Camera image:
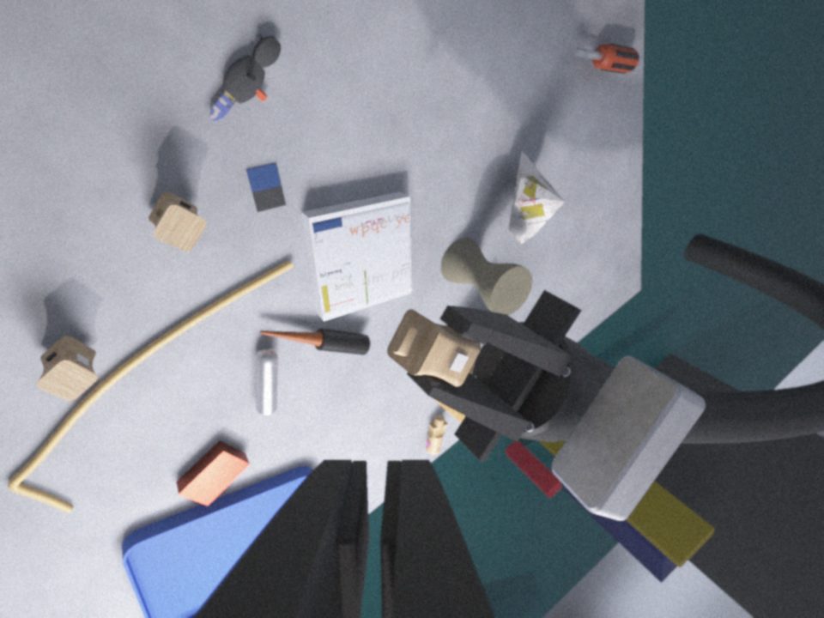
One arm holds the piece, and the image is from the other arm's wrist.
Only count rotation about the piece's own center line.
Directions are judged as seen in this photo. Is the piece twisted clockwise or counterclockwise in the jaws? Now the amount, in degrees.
4° counterclockwise
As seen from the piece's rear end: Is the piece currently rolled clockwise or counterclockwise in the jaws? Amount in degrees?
4° clockwise
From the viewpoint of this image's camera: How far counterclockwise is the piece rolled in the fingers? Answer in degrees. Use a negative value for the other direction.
4
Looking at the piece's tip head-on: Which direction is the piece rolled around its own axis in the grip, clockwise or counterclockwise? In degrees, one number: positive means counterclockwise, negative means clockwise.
4
